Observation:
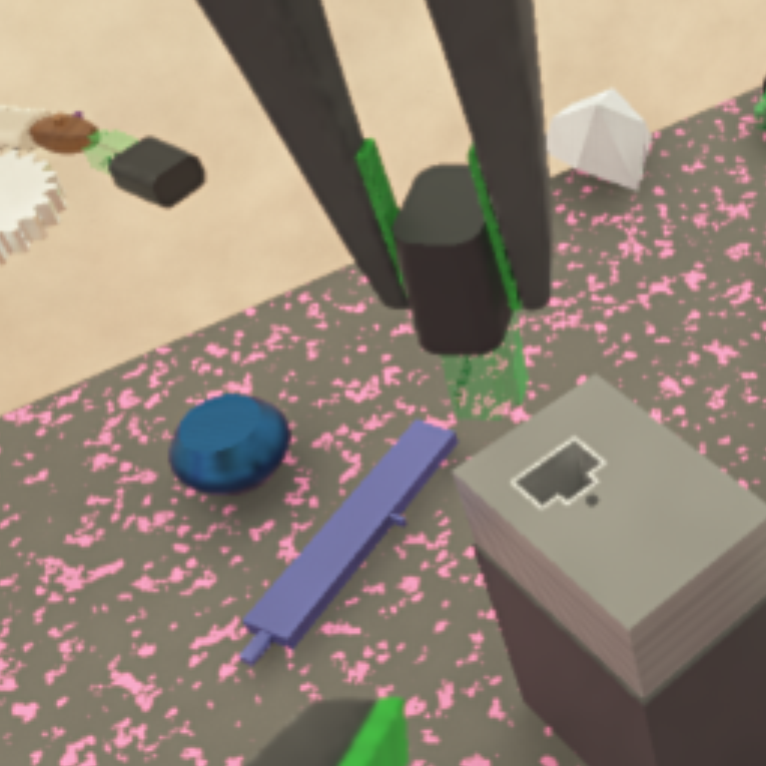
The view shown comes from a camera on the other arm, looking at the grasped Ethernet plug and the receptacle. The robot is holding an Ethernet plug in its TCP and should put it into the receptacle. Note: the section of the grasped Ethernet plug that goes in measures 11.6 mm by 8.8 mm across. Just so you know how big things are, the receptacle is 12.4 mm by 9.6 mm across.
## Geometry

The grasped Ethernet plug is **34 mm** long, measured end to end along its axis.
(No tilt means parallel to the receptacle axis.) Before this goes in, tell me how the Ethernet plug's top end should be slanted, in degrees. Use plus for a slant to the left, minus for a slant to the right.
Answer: +2°
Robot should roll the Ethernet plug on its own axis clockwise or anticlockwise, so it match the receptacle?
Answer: clockwise
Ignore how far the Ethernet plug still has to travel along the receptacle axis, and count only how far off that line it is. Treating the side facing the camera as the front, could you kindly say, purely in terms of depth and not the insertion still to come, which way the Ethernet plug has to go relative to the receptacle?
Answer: Toward the back
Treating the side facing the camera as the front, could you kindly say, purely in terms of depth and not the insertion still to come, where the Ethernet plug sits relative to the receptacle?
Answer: In front of it
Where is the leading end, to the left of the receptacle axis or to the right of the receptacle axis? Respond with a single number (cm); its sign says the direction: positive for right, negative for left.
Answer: -0.7
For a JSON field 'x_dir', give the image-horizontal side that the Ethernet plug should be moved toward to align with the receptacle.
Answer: right
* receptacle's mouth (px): [558, 472]
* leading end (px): [487, 391]
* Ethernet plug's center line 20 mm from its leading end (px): [465, 287]
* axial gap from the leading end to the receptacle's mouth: 2.6 cm
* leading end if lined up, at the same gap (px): [530, 357]
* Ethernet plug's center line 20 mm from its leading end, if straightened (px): [459, 289]
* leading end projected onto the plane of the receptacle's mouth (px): [520, 506]
